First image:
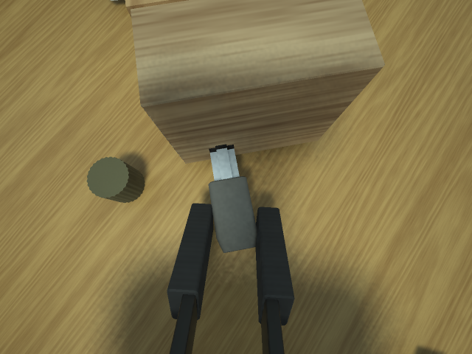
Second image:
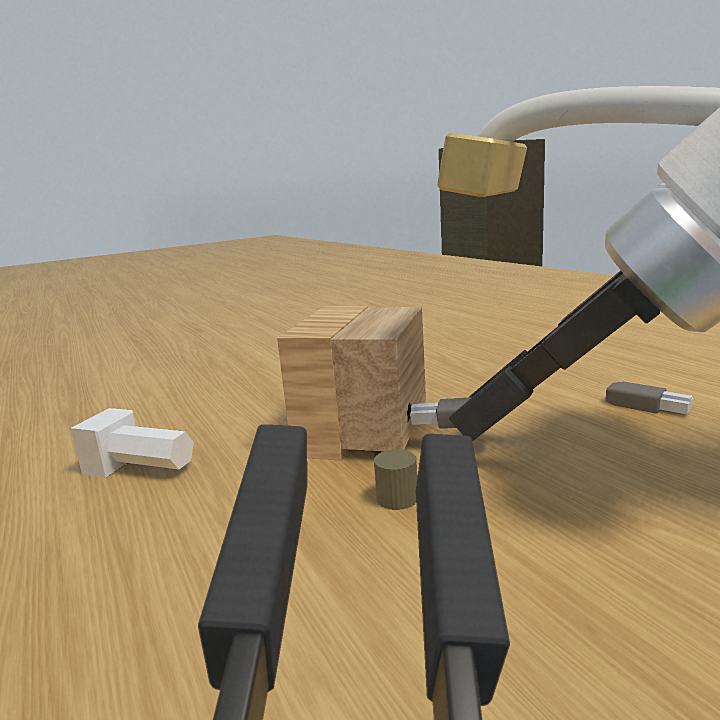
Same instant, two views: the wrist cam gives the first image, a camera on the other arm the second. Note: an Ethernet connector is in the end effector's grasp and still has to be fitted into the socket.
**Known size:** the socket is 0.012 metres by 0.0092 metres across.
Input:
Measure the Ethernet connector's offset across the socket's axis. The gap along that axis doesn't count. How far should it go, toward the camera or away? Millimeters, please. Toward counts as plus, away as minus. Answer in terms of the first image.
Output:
+1.0 mm
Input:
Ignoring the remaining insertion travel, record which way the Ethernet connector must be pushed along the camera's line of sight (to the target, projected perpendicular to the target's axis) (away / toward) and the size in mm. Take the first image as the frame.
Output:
Toward, 1.0 mm
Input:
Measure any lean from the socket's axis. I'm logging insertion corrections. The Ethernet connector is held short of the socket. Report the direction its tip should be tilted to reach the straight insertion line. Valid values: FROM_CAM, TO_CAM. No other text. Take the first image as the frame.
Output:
TO_CAM
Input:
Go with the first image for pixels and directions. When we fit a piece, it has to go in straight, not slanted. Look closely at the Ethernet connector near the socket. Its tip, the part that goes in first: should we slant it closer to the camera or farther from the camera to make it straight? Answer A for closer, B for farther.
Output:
A
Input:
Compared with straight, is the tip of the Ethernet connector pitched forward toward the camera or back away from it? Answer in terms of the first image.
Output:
The tip is pitched back away from the camera.
